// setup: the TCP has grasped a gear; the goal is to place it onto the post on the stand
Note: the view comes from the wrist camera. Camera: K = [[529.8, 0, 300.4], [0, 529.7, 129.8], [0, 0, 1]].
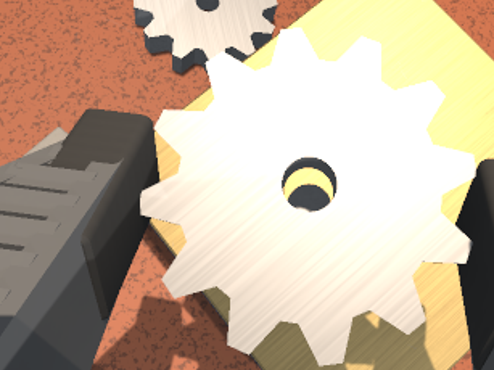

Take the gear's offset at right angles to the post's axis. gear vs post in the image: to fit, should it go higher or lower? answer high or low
low
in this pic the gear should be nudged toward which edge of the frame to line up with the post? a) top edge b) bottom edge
b
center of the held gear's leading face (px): (308,192)
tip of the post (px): (309,206)
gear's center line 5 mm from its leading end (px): (308,188)
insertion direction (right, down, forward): [0.00, 0.24, 0.97]
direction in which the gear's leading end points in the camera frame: [0.00, 0.24, 0.97]
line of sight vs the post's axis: 6 degrees
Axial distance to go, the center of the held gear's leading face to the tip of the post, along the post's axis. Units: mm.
Hard to tell from nearly end-on: probably 0 to 9 mm. A side view would help.
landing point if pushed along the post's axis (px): (307,196)
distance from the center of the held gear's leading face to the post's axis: 1.5 mm
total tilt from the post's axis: 0 degrees
